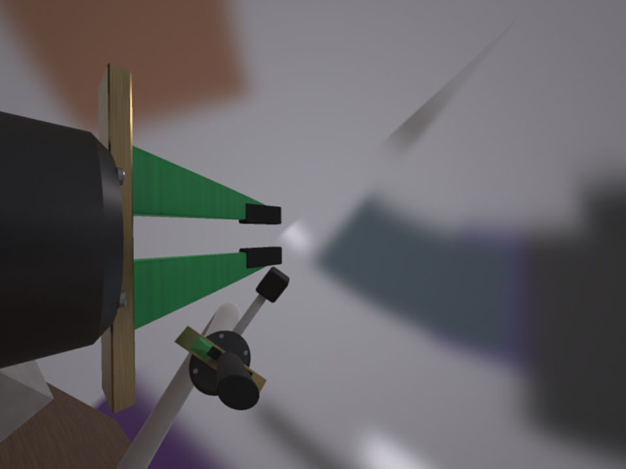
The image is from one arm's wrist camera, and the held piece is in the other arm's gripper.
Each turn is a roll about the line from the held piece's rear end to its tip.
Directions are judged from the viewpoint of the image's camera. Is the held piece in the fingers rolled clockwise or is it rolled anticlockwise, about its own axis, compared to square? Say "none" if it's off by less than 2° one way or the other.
Anticlockwise
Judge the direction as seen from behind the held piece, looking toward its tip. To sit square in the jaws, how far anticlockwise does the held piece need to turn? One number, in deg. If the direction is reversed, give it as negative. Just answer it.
9.0
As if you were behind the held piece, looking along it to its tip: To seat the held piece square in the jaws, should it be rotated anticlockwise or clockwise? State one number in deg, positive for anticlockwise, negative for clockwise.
9.0
